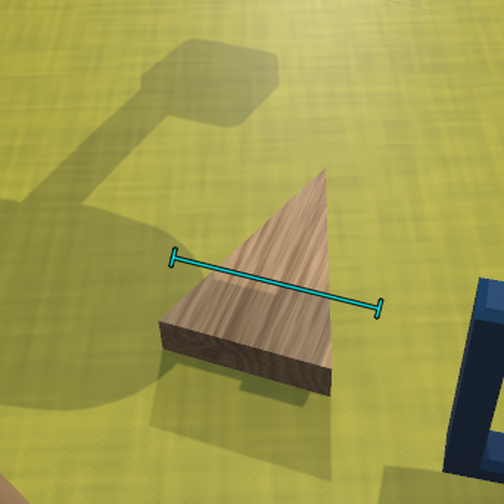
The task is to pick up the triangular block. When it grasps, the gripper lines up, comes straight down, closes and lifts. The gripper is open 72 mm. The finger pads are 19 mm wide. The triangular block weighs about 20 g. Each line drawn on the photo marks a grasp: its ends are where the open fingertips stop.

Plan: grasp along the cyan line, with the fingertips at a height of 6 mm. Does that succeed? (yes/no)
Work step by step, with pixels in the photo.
Open fingertips: (173, 257) and (378, 308)
Way in: clear.
The fingers overlap it by 8 mm from their tips.
Width at the pads: 39 mm
Once gripped, the pads press on it about 20° from head-on.
Weight: about 20 g
Center of mass: (274, 292), 5 mm horizontally from the middle of where it's gripped
The pads can hold that.
Answer: yes
